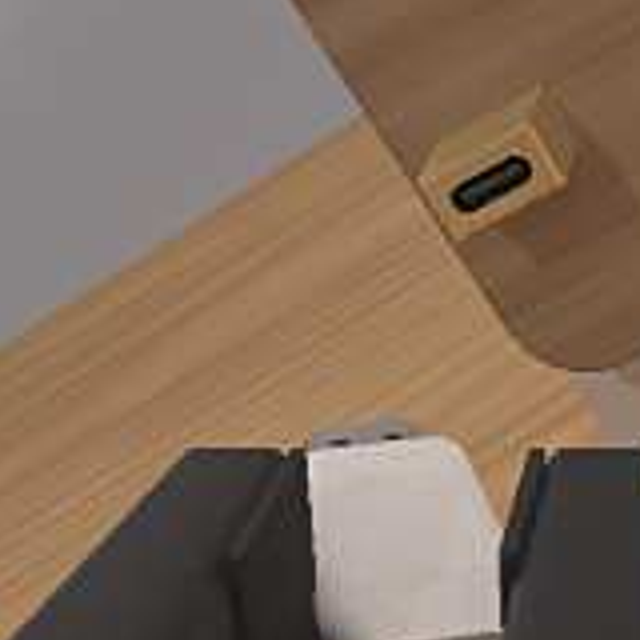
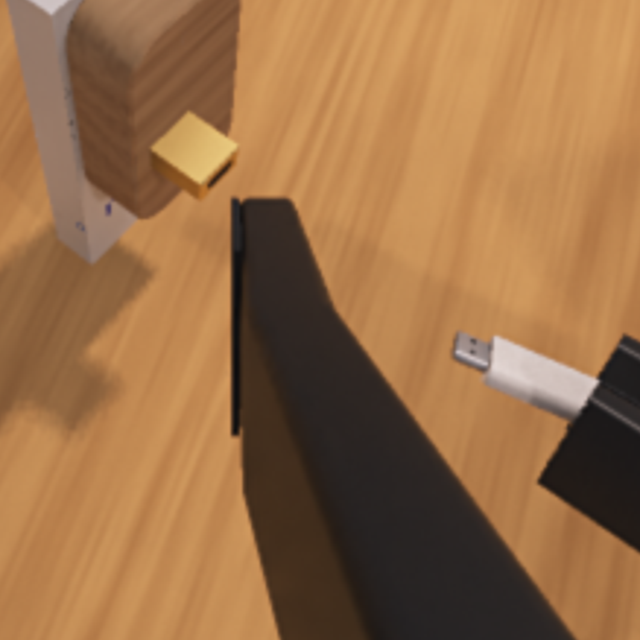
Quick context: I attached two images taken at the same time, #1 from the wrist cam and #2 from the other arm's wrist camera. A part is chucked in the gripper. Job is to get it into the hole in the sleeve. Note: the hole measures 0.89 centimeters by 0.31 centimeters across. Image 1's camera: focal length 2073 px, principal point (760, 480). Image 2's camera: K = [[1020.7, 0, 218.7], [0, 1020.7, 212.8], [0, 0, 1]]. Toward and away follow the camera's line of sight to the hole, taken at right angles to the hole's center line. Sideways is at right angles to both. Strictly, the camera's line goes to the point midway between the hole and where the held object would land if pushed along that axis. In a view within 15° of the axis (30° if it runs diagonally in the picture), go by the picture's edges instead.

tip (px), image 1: (362, 439)
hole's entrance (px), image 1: (491, 184)
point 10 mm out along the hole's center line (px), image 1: (478, 218)
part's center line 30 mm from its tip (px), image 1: (429, 621)
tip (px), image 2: (454, 344)
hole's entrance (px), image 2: (219, 174)
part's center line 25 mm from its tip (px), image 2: (574, 396)
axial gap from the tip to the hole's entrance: 61 mm
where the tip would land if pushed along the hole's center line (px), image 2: (215, 175)
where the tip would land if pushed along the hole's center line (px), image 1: (468, 179)

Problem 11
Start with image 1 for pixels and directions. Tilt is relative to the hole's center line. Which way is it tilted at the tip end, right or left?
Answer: left

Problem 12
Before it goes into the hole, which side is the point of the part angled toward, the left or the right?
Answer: It's angled toward the left.

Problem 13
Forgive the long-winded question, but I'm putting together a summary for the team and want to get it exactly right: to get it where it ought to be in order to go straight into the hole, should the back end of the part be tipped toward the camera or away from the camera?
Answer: Away

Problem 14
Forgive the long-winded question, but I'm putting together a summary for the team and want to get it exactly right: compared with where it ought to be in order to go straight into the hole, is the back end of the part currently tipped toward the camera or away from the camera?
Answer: Toward

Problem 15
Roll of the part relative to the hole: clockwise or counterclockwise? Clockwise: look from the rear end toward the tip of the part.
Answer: clockwise

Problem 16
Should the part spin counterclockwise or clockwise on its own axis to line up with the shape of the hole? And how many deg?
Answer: counterclockwise, 29°

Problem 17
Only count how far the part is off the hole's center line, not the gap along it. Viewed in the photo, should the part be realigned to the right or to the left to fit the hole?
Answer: Right

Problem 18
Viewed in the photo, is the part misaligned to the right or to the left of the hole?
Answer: Left

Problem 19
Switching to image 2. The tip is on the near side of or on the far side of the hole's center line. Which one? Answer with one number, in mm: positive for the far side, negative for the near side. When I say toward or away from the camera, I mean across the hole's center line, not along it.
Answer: -2
